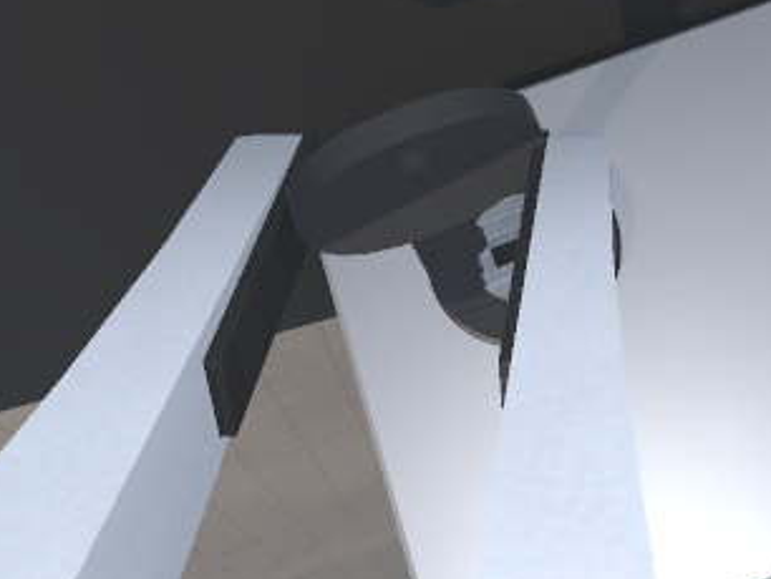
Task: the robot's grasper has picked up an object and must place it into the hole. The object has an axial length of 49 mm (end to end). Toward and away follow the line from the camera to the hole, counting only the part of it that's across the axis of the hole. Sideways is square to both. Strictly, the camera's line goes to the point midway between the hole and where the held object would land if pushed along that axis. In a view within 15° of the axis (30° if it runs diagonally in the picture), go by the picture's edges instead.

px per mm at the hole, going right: 8.6
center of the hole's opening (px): [523, 247]
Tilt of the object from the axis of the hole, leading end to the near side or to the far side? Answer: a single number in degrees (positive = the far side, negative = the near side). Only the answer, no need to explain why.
-1
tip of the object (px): [472, 289]
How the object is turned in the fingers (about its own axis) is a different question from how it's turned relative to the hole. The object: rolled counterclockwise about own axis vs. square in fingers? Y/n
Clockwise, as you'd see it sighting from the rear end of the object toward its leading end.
yes
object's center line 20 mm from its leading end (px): [448, 234]
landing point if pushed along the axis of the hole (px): [474, 291]
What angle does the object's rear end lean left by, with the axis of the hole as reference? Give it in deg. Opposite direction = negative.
0
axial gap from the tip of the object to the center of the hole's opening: 1.1 mm
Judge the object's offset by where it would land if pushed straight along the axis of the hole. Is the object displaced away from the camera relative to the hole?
No
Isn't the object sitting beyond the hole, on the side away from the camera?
No
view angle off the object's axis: 18°
